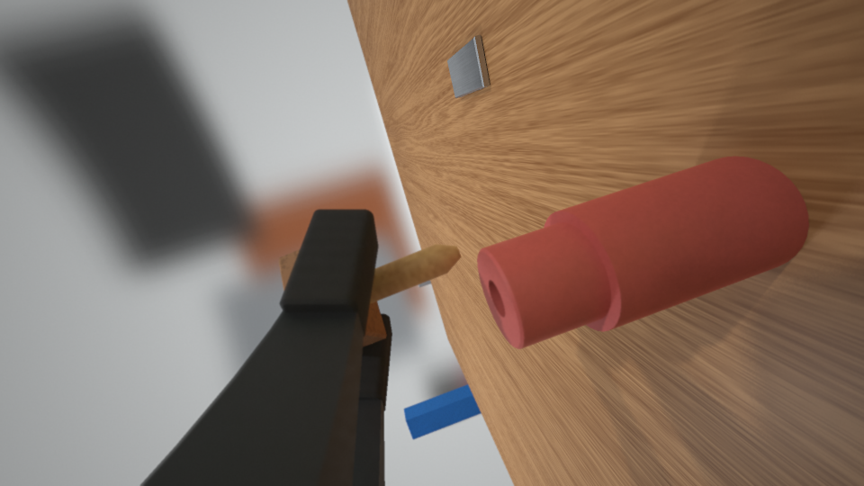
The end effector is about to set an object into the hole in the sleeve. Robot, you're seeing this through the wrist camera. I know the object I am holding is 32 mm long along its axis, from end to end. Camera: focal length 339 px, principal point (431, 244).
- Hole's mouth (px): (496, 298)
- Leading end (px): (459, 251)
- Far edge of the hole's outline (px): (491, 298)
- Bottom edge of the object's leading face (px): (461, 257)
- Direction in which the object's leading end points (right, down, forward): [0.92, -0.37, -0.09]
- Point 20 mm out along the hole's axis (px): (382, 338)
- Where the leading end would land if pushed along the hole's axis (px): (469, 248)
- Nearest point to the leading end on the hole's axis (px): (485, 302)
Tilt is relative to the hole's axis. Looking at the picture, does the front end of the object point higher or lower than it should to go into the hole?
higher
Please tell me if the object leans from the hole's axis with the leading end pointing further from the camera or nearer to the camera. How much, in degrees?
Nearer, 12 deg
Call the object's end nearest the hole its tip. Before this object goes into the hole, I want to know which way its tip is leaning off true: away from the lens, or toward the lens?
Toward the lens
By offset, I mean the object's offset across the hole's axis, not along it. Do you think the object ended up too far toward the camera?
No
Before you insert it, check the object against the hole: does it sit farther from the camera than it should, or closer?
Farther
